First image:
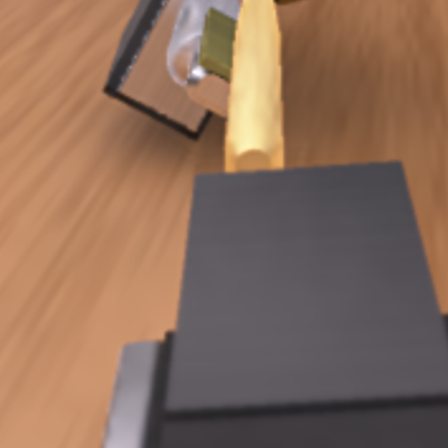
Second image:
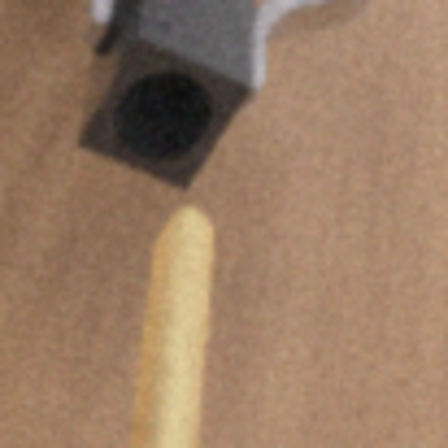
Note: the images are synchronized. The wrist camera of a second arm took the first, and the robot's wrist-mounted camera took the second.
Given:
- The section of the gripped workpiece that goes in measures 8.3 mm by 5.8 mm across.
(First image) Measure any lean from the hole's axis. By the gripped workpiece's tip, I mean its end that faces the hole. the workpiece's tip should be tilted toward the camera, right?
no
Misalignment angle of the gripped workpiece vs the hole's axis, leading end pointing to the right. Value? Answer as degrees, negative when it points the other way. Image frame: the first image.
0
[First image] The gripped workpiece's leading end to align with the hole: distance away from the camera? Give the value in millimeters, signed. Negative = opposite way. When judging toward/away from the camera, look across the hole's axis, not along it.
-0.1
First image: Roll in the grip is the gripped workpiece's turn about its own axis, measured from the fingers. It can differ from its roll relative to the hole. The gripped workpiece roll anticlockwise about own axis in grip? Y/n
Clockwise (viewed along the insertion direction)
No
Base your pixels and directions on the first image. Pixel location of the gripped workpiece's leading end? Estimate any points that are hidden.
(253, 173)
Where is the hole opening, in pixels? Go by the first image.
(304, 275)
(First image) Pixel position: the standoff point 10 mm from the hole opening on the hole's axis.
(301, 226)
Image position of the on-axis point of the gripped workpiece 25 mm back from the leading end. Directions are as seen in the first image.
(255, 103)
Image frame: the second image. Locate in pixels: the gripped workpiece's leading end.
(186, 222)
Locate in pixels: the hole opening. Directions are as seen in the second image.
(163, 116)
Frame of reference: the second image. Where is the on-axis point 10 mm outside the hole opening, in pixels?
(159, 153)
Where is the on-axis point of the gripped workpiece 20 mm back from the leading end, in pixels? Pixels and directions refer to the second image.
(175, 325)
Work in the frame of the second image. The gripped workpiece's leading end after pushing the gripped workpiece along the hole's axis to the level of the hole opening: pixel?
(193, 128)
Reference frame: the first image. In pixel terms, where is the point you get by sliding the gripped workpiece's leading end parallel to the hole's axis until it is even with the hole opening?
(251, 277)
